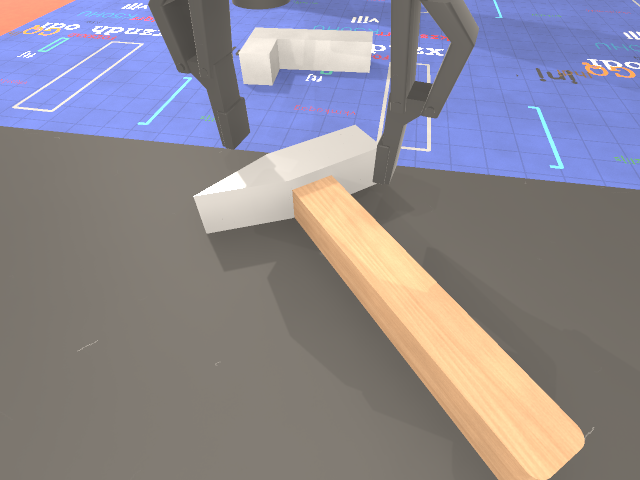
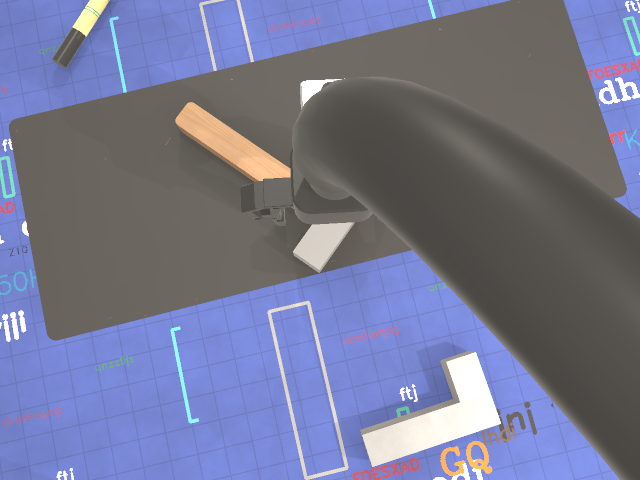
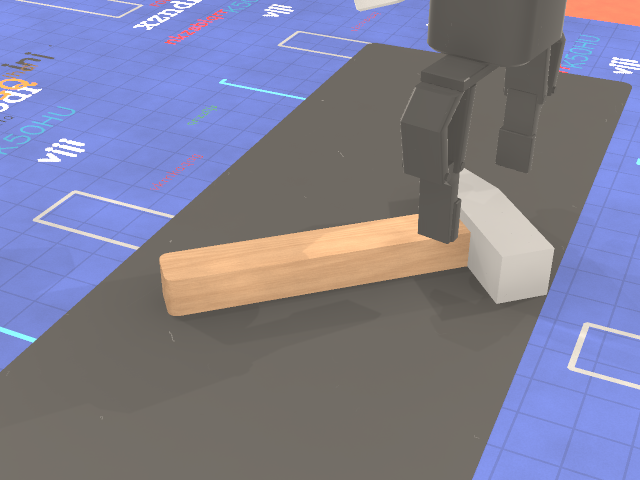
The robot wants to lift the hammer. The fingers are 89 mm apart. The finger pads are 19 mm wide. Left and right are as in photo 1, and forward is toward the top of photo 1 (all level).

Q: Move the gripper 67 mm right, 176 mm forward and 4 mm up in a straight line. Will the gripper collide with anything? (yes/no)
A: no
